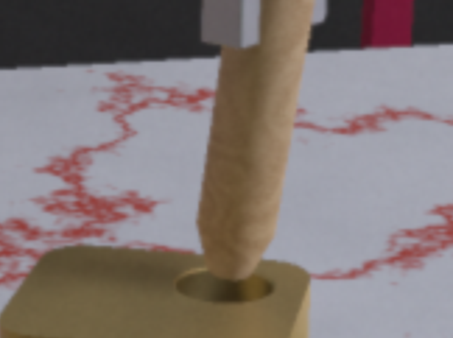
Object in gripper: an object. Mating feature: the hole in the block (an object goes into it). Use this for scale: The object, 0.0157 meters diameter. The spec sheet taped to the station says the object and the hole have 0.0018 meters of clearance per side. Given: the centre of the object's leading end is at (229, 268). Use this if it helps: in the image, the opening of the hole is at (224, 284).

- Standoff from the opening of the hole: 3 mm
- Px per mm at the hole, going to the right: 5.0
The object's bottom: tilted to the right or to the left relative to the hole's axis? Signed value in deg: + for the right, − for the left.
-6
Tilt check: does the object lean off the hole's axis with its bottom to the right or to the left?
Left
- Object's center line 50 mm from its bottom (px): (265, 38)
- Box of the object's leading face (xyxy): [206, 257, 251, 280]
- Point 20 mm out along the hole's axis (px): (227, 188)
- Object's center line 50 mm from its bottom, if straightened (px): (236, 22)
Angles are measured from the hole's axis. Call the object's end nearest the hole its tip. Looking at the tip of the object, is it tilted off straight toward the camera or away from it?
Away
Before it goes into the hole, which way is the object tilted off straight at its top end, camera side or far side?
Camera side
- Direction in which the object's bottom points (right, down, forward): [-0.13, 0.85, 0.51]
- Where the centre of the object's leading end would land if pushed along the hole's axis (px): (228, 282)
